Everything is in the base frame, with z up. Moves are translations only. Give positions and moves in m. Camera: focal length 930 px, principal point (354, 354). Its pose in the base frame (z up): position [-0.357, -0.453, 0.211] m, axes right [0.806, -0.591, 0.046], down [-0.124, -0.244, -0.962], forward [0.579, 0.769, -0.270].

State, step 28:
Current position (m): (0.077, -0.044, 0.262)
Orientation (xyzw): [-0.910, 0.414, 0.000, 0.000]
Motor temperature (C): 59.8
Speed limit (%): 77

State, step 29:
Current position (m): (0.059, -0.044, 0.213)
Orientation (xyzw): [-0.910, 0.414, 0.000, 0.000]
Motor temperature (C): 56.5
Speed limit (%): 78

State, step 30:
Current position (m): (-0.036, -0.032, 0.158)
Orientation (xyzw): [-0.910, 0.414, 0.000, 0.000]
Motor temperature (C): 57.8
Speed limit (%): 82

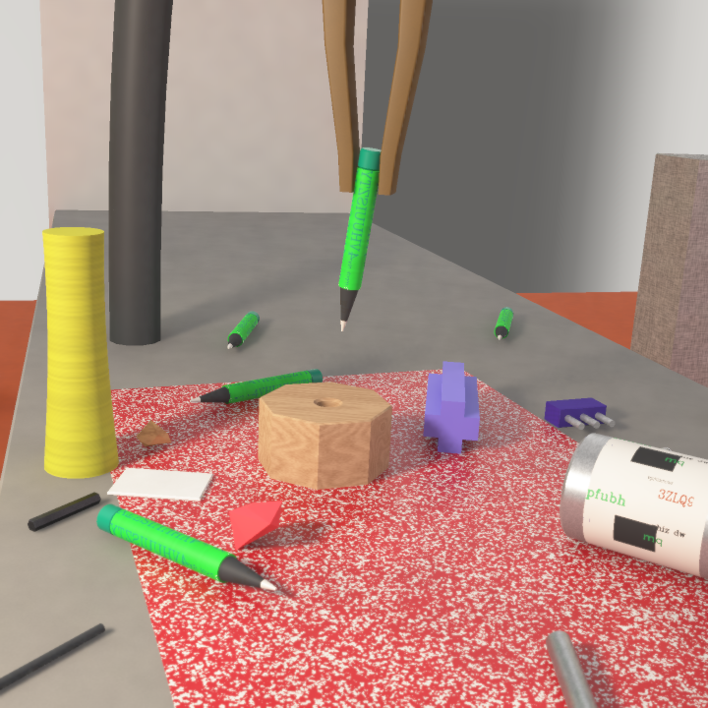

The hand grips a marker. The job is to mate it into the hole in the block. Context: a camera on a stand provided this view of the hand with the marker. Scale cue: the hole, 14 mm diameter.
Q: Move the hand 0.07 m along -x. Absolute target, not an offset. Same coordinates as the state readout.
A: (-0.106, -0.032, 0.158)
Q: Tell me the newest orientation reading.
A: [-0.910, 0.414, 0.000, 0.000]
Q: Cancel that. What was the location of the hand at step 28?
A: (0.077, -0.044, 0.262)
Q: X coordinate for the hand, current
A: -0.036 m
